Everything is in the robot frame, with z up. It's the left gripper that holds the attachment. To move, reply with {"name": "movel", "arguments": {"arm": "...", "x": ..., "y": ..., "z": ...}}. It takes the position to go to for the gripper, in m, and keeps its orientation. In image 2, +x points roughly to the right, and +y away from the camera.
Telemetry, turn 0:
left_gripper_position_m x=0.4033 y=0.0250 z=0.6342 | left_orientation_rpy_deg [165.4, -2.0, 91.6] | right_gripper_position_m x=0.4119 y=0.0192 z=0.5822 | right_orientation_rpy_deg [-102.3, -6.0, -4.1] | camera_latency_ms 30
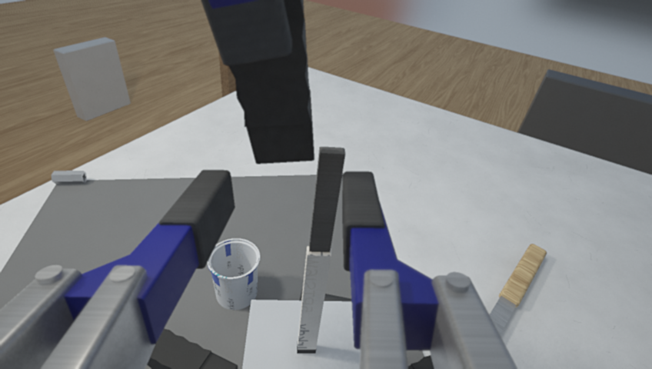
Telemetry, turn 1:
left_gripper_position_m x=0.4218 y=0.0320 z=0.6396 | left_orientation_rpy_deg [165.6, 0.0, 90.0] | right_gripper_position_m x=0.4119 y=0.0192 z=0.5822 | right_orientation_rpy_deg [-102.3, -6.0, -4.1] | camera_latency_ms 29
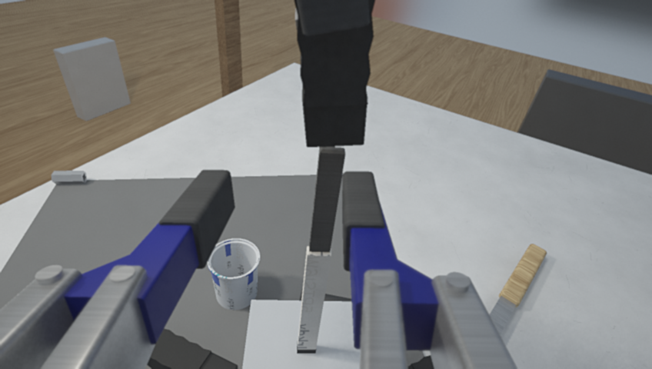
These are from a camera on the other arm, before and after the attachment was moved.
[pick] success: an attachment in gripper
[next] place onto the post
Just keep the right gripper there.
{"name": "movel", "arguments": {"arm": "right", "x": 0.4119, "y": 0.0192, "z": 0.5822}}
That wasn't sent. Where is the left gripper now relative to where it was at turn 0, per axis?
x=0.0185 y=0.0070 z=0.0054
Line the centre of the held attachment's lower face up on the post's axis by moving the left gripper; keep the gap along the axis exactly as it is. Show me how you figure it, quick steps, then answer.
Now at x=0.4218 y=0.0320 z=0.6396
Move by x=0.0004 y=0.0015 z=0.0000
x: 0.4218 + 0.0004 = 0.4222
y: 0.0320 + 0.0015 = 0.0335
z: 0.6396 + 0.0000 = 0.6396
Final answer: {"name": "movel", "arguments": {"arm": "left", "x": 0.4222, "y": 0.0335, "z": 0.6396}}
